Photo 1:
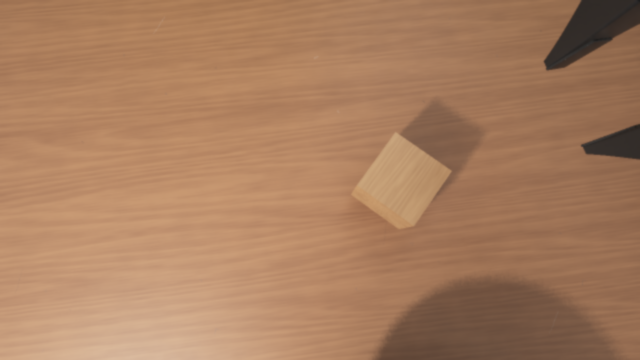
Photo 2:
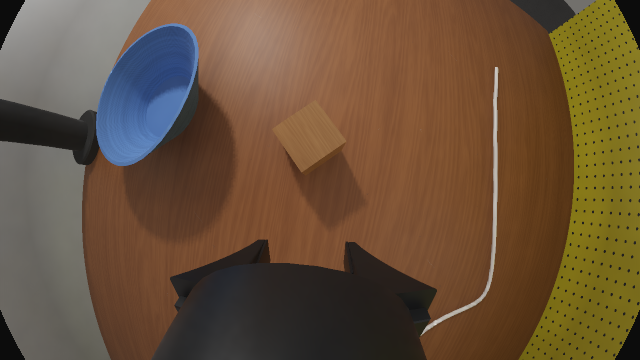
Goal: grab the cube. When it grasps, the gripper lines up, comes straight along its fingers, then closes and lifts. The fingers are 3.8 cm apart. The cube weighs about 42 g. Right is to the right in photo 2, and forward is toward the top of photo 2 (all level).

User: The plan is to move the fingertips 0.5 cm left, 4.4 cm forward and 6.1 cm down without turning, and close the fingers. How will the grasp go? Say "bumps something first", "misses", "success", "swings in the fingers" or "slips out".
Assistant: slips out

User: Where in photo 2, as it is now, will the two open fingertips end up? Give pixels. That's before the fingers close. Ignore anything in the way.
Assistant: (281, 171) and (329, 172)
